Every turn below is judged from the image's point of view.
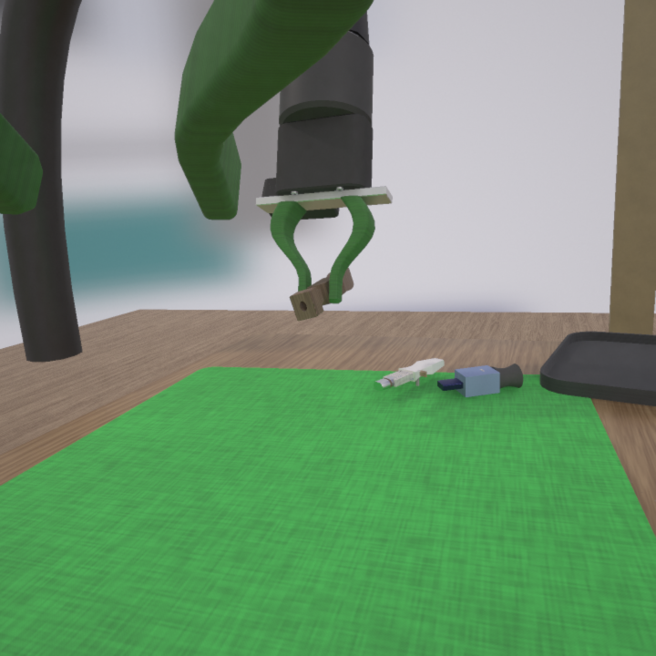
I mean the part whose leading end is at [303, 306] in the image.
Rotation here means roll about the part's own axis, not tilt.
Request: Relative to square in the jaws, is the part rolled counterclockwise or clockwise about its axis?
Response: Counterclockwise
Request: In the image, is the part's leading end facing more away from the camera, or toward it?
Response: Toward
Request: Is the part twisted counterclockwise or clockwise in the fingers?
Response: Counterclockwise
